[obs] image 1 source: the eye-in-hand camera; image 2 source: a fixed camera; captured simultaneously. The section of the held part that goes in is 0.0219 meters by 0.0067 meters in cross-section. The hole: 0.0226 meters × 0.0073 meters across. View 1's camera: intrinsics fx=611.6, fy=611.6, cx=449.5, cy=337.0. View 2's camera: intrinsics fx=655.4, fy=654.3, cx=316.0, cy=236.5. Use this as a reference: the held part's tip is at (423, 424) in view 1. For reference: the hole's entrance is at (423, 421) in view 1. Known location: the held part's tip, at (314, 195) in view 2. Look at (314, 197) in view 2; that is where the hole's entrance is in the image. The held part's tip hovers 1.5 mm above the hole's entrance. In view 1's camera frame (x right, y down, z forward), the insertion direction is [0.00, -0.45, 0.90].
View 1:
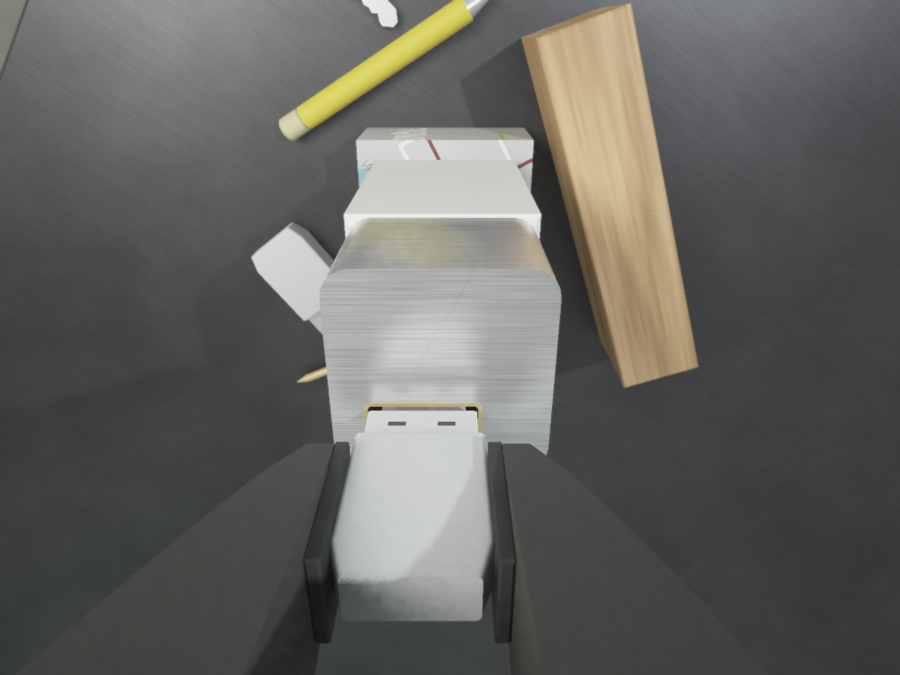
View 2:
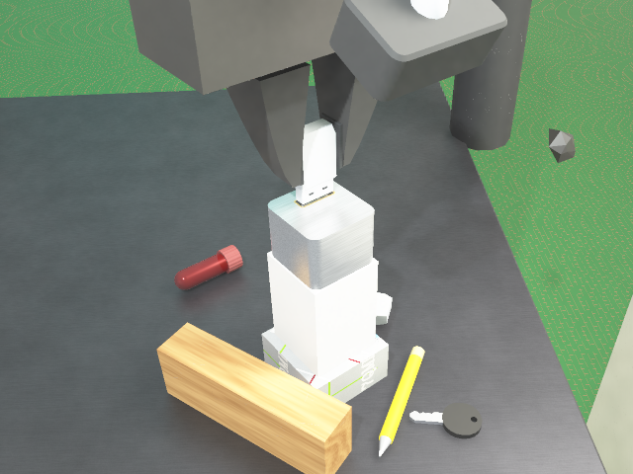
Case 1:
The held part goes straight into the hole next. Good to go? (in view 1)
Yes. It's lined up and straight, so push it straight in.
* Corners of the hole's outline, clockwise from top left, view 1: (367, 406), (478, 406), (477, 435), (369, 435)
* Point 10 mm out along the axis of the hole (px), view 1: (421, 450)
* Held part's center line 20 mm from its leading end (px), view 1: (418, 489)
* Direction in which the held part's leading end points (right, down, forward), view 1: [0.00, -0.45, 0.89]
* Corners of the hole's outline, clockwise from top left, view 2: (294, 201), (326, 187), (334, 192), (302, 207)
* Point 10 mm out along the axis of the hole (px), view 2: (314, 182)
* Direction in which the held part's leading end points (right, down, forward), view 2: [0.03, 0.79, 0.61]
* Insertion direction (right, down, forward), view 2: [0.03, 0.79, 0.61]
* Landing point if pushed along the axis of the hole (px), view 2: (315, 197)
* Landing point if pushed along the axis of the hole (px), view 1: (423, 420)
